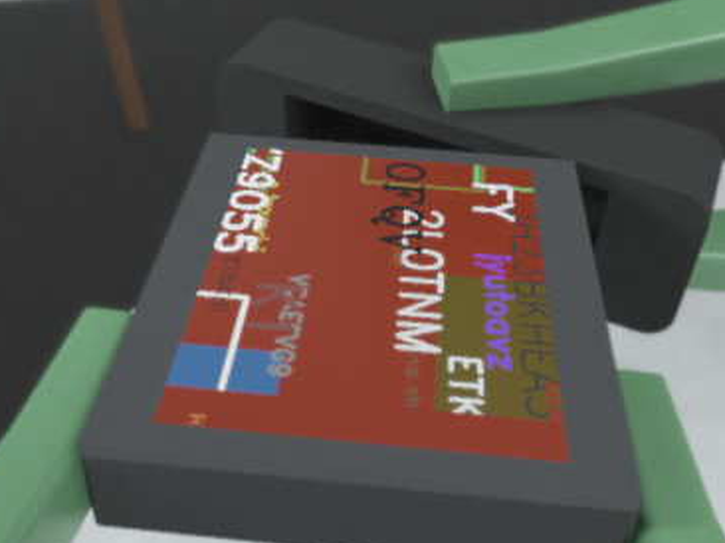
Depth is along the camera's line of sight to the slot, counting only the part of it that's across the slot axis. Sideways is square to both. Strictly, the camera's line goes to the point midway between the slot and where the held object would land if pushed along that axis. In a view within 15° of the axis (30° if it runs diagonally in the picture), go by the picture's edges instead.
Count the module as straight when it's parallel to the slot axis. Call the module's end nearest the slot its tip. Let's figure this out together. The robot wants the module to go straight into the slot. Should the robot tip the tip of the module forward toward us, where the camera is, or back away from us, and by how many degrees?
Forward toward us, 11.1 degrees.

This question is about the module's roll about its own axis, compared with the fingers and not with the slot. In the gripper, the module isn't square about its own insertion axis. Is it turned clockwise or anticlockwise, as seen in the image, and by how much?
anticlockwise, 2.0°

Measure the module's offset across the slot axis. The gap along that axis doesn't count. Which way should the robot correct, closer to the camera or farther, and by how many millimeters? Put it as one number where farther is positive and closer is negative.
+3 mm

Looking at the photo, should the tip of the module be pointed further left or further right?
It should be pointed further right.

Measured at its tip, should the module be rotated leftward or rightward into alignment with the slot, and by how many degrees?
Rightward, 17.0°

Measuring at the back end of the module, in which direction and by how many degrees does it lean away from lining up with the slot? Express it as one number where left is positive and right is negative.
-17.0°

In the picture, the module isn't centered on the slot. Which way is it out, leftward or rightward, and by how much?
Leftward, 6 mm
